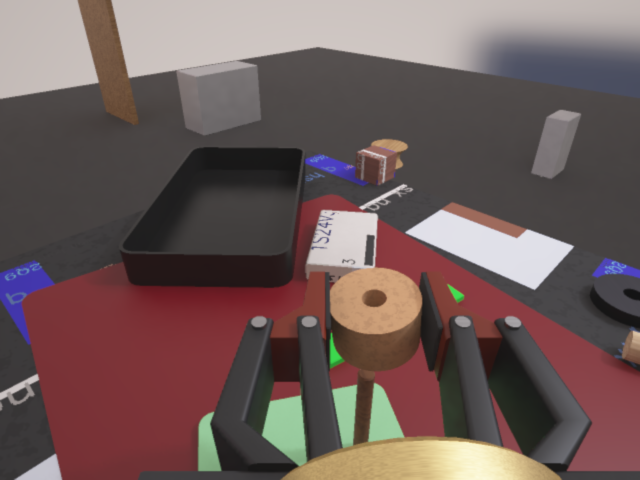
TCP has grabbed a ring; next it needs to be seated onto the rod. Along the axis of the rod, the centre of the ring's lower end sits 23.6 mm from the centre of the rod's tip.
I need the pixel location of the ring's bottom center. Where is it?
(375, 335)

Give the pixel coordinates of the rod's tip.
(366, 373)

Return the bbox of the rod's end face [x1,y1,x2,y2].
[359, 367, 373, 378]

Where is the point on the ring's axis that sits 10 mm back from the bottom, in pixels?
(374, 316)

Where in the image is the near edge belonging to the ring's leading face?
(373, 371)

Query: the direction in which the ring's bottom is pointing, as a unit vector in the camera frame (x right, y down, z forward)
[0.10, 0.80, 0.59]

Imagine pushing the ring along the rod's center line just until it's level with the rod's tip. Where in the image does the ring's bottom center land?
(371, 378)

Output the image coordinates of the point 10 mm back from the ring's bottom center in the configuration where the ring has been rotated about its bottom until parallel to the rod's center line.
(377, 315)

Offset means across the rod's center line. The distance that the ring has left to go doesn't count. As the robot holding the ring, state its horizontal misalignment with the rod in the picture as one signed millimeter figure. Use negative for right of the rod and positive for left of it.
-2 mm

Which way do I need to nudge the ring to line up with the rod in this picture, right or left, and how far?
Left, 2 mm

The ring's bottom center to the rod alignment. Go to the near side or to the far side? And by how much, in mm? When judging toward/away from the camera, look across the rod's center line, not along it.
2 mm to the far side

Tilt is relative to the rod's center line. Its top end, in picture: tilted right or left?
left

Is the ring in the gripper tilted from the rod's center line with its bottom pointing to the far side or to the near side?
Far side

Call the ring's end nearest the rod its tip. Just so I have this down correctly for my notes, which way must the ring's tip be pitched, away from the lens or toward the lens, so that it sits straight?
Toward
